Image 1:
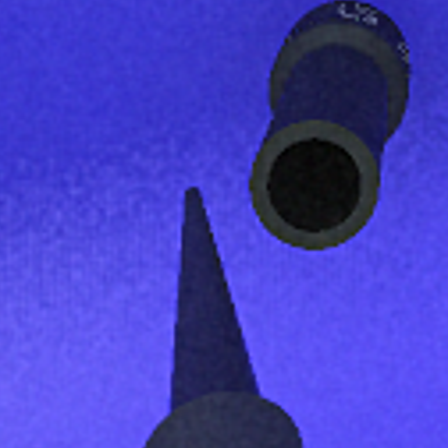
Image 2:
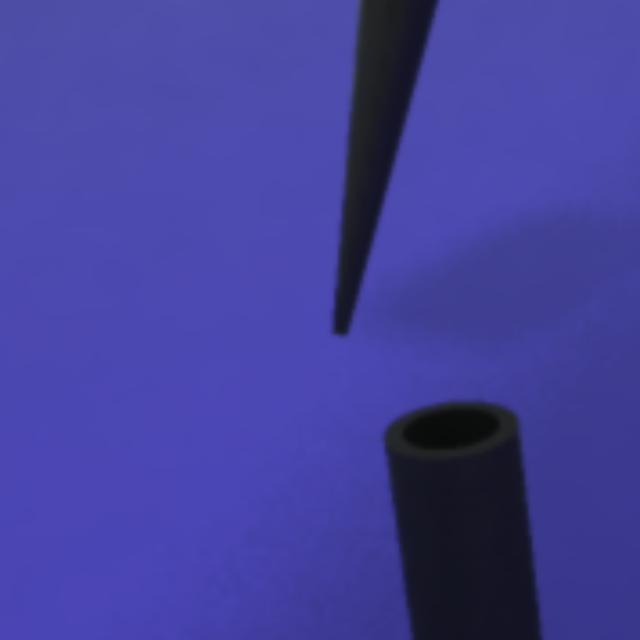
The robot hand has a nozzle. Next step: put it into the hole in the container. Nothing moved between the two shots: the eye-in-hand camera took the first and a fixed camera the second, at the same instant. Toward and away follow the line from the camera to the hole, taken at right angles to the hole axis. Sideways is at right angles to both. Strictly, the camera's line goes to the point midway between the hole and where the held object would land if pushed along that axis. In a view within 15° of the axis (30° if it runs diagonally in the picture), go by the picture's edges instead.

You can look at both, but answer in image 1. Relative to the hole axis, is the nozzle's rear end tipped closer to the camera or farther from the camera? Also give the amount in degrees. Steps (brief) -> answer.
Tip at [192, 194]
30 mm back along its center line: [207, 331]
If it were straight, that would be at [147, 280]
The difference has a component of 31.4 px farther from the camera
At about 9.17 px/mm, that's 31.4 / 9.17 = 3.4 mm
Its rear end leans asin(3.4 / 30) = 7° that way, so its tip points closer to the camera
Answer: farther, 7°

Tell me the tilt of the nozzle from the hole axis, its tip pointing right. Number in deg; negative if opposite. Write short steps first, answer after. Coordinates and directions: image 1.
Tip at [192, 194]
30 mm back along its center line: [207, 331]
If it were straight, that would be at [147, 280]
The difference has a component of 74.4 px right
At about 9.16 px/mm, that's 74.4 / 9.16 = 8.1 mm
Its rear end leans asin(8.1 / 30) = 16° that way, so its tip points left
Answer: -16
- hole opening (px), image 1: [314, 185]
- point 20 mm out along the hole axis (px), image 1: [302, 232]
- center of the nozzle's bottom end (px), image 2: [339, 332]
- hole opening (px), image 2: [451, 428]
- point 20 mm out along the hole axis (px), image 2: [434, 293]
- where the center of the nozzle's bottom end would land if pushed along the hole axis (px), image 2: [359, 465]
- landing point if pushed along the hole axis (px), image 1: [214, 152]

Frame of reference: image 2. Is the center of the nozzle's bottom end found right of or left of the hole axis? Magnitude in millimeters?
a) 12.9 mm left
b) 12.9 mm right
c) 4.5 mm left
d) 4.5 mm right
a

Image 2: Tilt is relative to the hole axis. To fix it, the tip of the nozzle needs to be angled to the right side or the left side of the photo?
It needs to be angled to the right side.

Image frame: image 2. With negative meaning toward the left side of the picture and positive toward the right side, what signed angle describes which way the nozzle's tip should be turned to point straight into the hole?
+17°
